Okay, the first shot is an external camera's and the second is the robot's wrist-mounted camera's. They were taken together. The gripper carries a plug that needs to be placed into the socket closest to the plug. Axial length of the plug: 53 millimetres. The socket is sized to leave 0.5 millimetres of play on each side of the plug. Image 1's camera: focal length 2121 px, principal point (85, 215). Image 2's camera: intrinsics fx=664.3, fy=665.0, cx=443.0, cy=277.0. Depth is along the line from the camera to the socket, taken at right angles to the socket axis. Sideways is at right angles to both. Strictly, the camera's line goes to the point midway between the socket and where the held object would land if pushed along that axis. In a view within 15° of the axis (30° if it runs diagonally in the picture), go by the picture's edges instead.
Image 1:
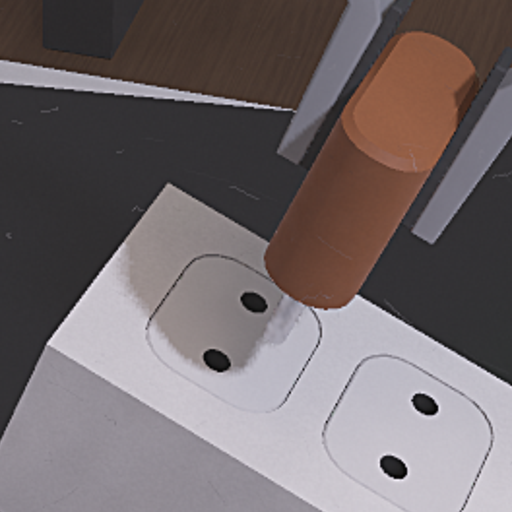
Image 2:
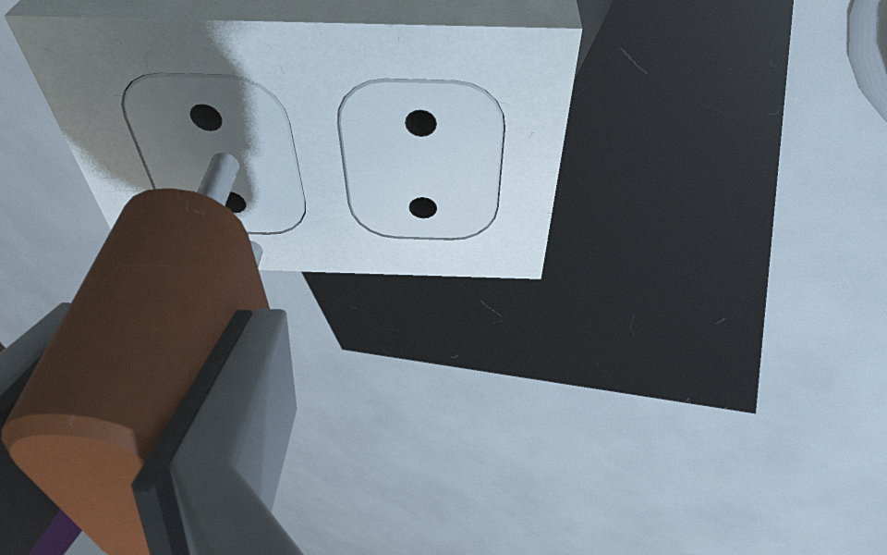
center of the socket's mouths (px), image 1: (235, 331)
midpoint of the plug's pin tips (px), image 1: (291, 306)
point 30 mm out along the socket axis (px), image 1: (298, 219)
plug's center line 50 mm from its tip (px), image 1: (408, 107)
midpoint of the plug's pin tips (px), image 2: (239, 207)
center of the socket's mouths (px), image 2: (219, 162)
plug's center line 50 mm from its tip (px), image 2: (135, 488)
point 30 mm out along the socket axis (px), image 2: (166, 285)
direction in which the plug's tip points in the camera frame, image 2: [0.04, -0.74, 0.68]
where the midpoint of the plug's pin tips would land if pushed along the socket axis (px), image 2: (255, 163)
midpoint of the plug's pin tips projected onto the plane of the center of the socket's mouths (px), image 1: (266, 349)
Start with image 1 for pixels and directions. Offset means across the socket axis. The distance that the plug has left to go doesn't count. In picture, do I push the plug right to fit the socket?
No
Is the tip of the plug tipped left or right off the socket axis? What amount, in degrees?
0 degrees
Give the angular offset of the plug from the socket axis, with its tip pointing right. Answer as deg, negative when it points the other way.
0
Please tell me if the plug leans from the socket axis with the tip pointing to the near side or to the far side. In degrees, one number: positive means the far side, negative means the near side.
0
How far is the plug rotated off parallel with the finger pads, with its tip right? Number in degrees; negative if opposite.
0
